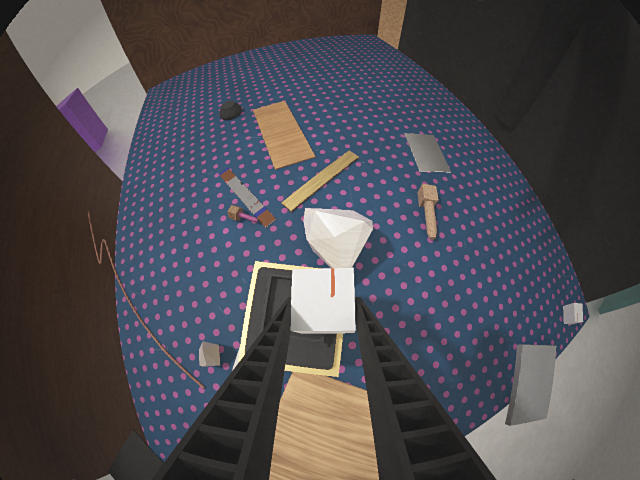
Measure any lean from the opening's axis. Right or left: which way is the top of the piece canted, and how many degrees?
Left, 6 degrees
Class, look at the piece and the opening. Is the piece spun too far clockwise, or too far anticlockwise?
anticlockwise
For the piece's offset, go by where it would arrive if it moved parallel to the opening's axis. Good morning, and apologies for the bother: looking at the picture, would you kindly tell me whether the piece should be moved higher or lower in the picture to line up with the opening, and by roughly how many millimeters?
Higher, by 1.9 mm
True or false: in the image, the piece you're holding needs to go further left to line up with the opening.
True
